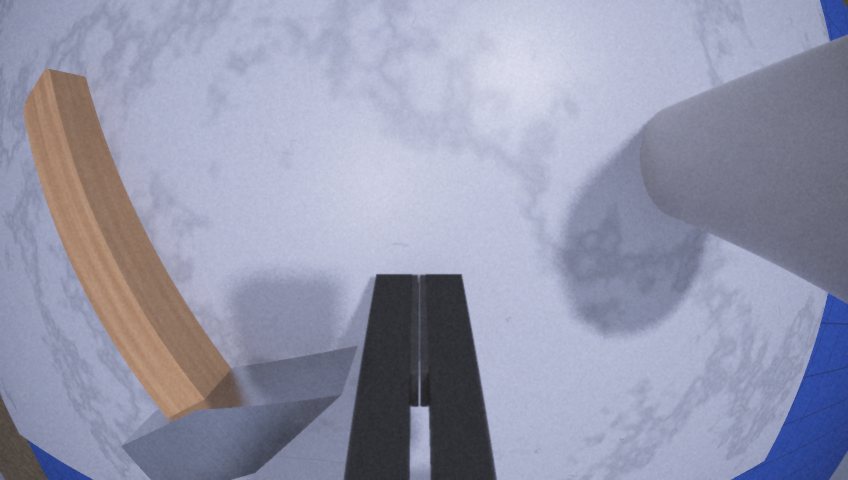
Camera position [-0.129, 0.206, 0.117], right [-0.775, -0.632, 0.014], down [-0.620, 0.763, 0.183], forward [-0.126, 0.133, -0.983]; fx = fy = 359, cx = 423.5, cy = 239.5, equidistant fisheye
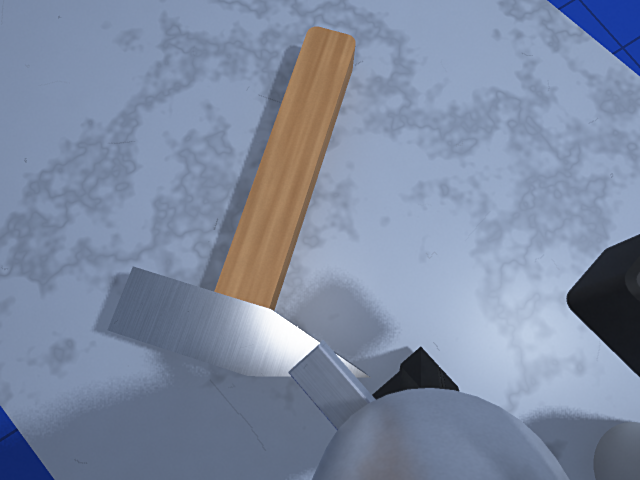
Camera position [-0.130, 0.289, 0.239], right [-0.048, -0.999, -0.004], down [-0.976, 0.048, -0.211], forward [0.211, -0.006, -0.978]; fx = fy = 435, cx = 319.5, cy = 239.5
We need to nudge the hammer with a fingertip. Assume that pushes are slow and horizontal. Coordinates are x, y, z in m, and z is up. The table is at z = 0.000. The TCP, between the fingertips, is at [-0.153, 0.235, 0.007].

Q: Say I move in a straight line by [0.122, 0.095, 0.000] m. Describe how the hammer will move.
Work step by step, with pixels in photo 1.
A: The push goes from [419, 291] to [84, 269].
In photo 1, it goes mostly left.
The center of mass is at [202, 416]. Projected to the push's height, it's at [211, 405].
The push's line passes above the center of mass.
Pushing left, above the center of mass, turns it counterclockwise.
Answer: It slides, and turns counterclockwise by about 35° (seen from above).

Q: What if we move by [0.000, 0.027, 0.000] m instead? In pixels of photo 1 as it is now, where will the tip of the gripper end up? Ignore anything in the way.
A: [369, 348]
